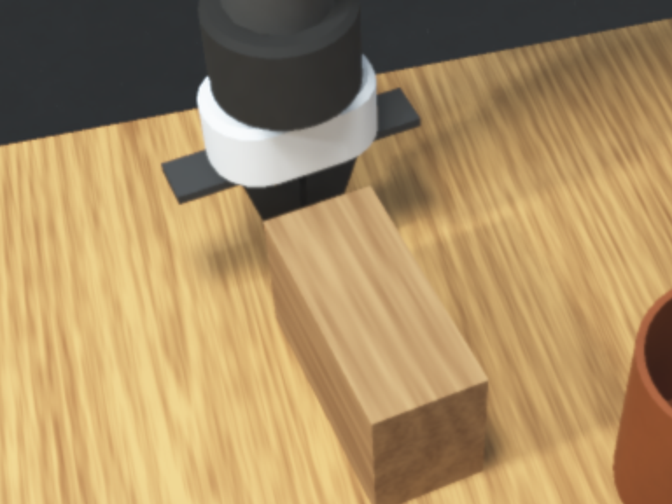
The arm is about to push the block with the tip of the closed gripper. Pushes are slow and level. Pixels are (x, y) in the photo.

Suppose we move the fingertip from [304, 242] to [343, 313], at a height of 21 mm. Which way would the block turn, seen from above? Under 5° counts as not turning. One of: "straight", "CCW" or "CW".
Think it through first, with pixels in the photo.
In the photo, it goes mostly down.
The center of mass is at [373, 346]. Projected to the push's height, it's at [373, 365].
The push's line passes through the center of mass.
Pushing down, through the center of mass, slides it with almost no turn.
Answer: straight
